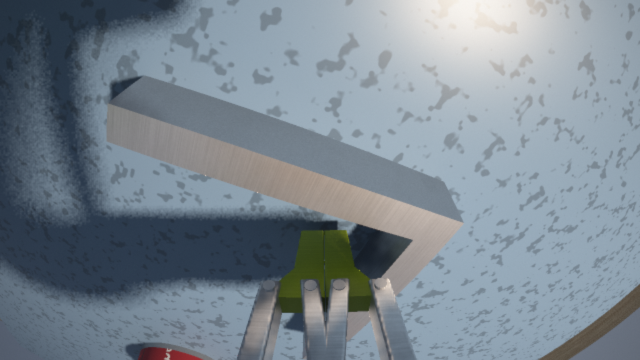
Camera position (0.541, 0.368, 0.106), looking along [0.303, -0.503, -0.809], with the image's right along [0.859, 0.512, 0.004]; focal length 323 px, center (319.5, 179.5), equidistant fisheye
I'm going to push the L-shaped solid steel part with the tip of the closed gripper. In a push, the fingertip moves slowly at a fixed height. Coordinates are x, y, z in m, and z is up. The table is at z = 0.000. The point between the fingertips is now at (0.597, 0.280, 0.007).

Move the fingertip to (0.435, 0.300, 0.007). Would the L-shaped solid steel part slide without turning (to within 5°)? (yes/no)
yes

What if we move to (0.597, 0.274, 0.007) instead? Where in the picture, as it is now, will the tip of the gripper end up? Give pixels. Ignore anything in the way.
(318, 247)

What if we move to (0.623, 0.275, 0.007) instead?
(365, 262)

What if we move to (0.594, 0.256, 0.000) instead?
(294, 254)

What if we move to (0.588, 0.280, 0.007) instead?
(308, 232)

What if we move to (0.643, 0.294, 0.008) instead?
(422, 254)
